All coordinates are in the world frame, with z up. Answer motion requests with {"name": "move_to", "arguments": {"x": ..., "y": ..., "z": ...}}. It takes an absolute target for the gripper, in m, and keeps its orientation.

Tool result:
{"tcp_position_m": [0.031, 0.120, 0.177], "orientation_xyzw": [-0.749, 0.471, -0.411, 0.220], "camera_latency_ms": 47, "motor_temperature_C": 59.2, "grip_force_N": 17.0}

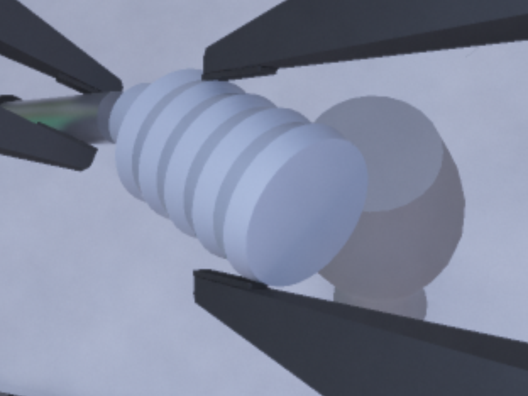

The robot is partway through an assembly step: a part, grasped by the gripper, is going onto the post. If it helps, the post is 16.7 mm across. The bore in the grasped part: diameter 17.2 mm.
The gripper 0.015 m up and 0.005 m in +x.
{"name": "move_to", "arguments": {"x": 0.036, "y": 0.120, "z": 0.192}}
